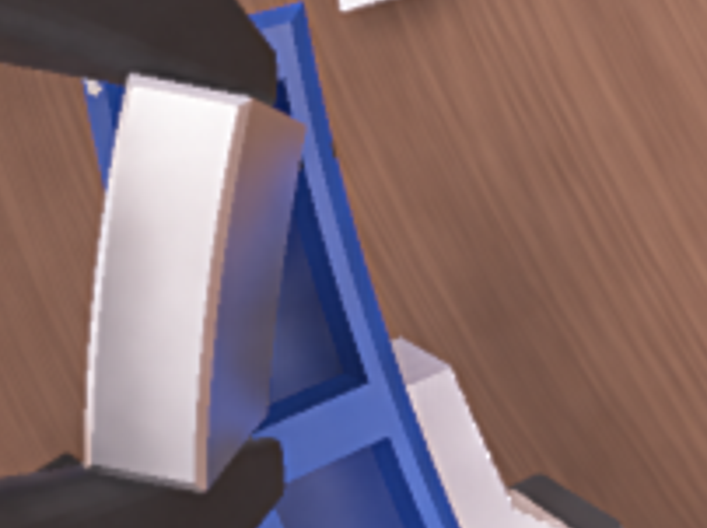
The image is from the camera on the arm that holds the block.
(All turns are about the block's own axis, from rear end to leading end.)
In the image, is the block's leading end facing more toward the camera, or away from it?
away
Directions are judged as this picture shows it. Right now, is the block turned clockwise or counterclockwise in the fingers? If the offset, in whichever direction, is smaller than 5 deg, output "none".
clockwise
